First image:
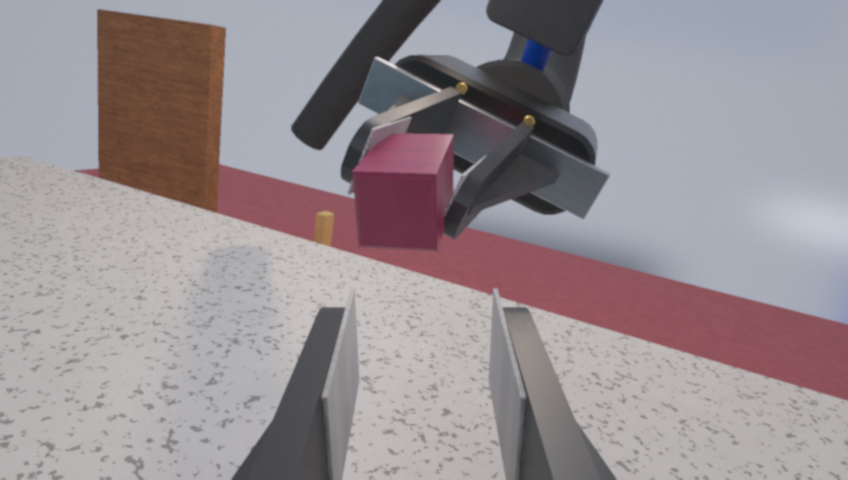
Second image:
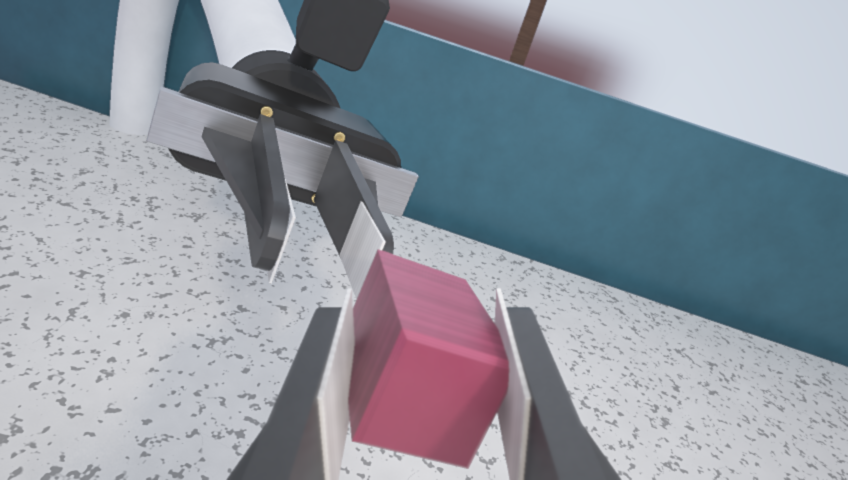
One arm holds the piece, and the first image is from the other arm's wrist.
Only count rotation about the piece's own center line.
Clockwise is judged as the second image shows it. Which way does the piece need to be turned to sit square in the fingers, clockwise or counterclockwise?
counterclockwise

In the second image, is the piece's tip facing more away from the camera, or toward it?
away

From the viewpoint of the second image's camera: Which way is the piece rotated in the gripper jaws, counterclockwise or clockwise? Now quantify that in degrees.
23.4° clockwise

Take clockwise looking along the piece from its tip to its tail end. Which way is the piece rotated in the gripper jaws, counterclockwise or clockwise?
counterclockwise
